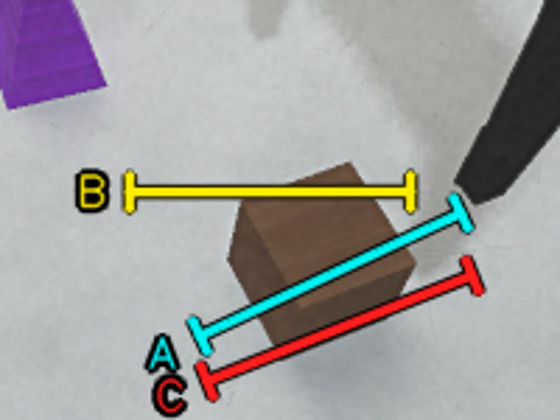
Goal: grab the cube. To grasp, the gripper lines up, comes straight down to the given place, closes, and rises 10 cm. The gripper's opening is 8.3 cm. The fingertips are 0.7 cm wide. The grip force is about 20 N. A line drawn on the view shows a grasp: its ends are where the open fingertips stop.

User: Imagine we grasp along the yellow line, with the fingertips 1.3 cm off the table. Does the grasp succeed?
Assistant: No
